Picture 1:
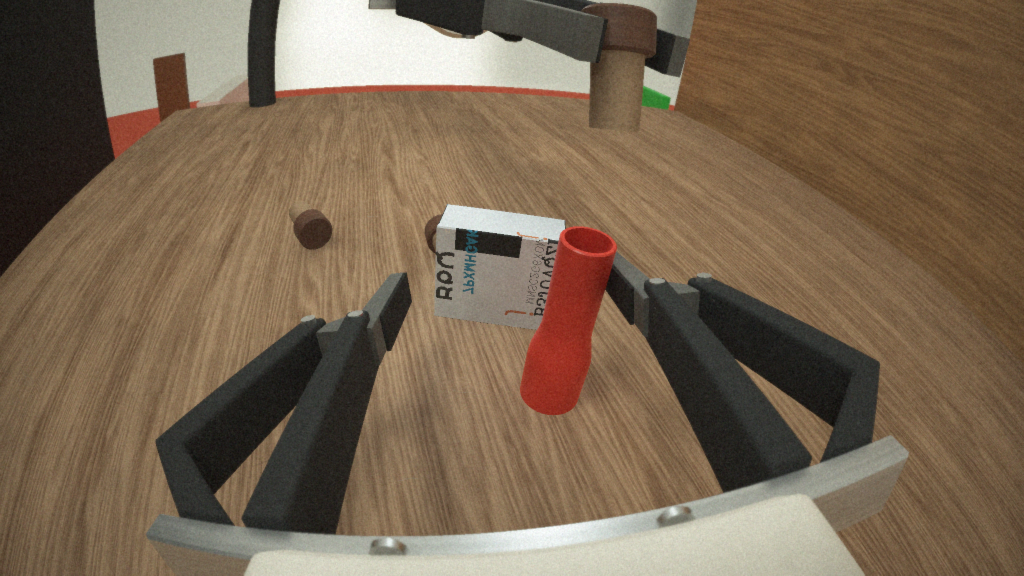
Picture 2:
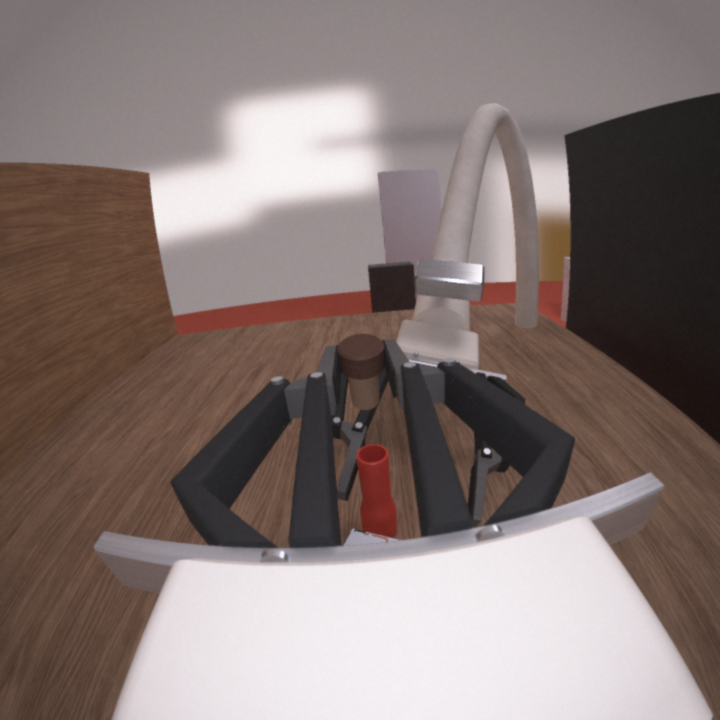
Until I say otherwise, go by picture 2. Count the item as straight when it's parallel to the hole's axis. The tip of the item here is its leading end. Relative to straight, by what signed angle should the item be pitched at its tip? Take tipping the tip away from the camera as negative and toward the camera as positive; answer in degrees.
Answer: +13°
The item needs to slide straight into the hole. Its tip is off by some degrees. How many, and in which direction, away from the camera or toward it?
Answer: 13 degrees, away from the camera.
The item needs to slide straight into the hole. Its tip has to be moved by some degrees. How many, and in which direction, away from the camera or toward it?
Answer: 13 degrees, toward the camera.
